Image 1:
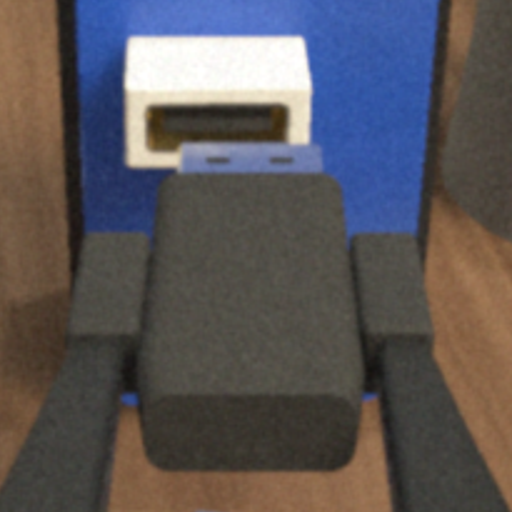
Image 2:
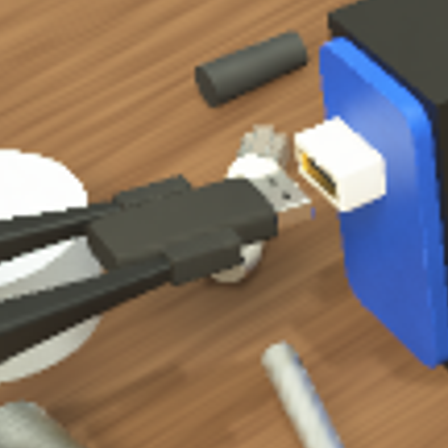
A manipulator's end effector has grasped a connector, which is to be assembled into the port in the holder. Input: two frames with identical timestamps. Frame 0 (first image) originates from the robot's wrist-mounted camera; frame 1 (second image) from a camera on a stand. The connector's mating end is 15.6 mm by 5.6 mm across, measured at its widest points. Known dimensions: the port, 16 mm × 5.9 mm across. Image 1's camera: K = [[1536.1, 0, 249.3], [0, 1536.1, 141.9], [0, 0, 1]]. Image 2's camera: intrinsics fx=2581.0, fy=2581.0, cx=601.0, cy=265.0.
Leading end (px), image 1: (249, 165)
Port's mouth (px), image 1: (217, 128)
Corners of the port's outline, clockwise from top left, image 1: (147, 106), (287, 105), (285, 149), (148, 150)
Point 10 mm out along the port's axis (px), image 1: (219, 175)
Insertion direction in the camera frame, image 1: [-0.04, -0.52, 0.85]
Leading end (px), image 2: (297, 193)
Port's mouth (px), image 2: (318, 174)
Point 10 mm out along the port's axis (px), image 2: (281, 190)
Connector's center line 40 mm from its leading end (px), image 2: (140, 241)
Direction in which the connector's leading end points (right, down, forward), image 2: [0.84, -0.28, 0.46]
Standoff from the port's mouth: 0.8 cm
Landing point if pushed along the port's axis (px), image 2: (325, 181)
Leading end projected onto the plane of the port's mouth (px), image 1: (246, 128)
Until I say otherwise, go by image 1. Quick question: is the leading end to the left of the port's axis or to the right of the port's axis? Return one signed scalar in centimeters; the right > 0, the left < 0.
0.3
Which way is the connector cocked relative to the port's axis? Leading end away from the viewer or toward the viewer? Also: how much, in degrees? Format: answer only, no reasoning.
Away, 6.0°
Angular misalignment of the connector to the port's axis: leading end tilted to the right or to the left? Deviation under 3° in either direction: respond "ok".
ok
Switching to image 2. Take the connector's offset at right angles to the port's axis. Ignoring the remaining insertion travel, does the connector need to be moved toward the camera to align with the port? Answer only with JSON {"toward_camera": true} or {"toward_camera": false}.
{"toward_camera": false}
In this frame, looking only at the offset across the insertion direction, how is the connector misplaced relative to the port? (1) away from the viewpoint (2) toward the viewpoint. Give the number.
2
